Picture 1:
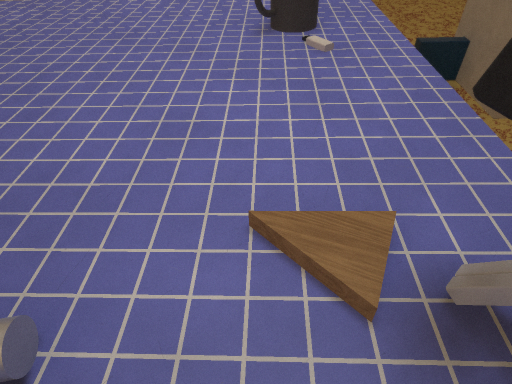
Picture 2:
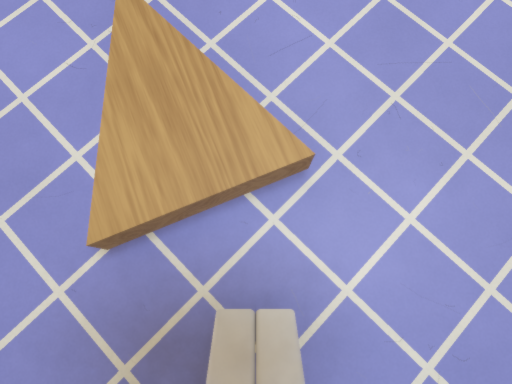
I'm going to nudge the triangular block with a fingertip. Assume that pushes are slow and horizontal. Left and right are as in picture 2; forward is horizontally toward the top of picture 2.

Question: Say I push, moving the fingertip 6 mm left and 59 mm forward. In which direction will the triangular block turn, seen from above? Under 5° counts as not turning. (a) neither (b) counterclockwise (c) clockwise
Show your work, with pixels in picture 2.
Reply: The push goes from (255, 323) to (236, 127).
In picture 2, it goes mostly up.
The center of mass is at (177, 125).
The push's line passes right of the center of mass.
Pushing up, right of the center of mass, turns it counterclockwise.
Answer: b
